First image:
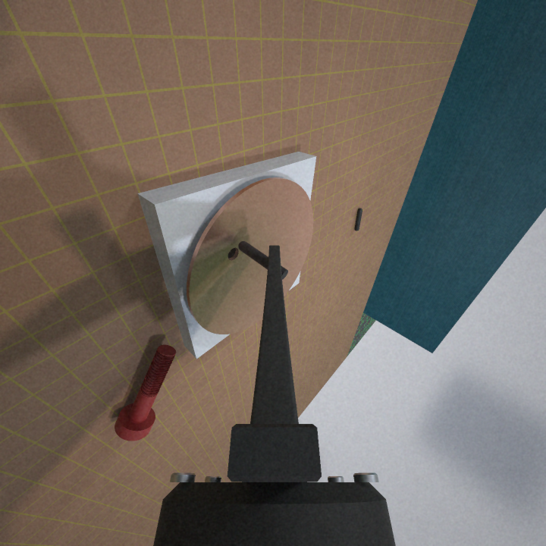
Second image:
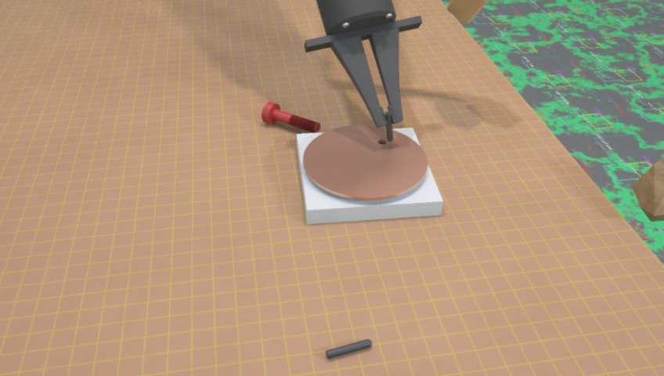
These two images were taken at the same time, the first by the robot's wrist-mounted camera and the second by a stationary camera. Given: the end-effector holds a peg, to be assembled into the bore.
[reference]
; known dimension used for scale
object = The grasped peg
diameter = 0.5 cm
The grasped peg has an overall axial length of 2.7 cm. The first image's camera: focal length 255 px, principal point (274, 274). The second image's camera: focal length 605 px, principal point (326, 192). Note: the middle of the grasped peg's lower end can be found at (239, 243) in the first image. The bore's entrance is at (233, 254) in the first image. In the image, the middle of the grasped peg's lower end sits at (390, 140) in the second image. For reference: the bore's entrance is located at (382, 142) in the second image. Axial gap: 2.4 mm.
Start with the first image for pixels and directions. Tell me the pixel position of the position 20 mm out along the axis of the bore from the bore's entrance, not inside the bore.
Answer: (262, 272)
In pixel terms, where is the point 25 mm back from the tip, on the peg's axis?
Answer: (280, 272)
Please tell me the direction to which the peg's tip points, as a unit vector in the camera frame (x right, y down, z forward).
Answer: [-0.76, -0.54, 0.36]
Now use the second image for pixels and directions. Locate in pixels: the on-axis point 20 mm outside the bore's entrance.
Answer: (383, 120)
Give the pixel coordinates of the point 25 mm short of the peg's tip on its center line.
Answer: (388, 115)
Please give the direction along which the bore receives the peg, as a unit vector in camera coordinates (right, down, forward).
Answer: [-0.01, 0.78, 0.62]
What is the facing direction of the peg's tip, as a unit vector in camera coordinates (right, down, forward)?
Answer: [0.14, 0.72, 0.68]
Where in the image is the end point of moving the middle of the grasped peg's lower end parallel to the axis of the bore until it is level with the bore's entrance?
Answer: (390, 143)
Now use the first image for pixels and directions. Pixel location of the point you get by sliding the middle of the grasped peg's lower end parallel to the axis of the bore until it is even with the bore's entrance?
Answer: (236, 241)
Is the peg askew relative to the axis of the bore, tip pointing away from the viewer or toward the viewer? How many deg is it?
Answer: Toward, 9°
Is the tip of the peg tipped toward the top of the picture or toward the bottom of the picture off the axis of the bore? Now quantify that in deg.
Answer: Up, 3°
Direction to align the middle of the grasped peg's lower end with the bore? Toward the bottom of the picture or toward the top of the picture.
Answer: Down
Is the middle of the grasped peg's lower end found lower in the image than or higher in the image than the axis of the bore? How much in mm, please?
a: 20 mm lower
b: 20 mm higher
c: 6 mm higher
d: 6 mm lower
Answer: c
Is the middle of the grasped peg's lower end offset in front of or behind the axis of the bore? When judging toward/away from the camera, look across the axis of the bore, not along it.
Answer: In front
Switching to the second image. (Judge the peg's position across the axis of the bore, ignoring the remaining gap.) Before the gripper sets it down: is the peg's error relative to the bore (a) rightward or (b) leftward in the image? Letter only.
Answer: a
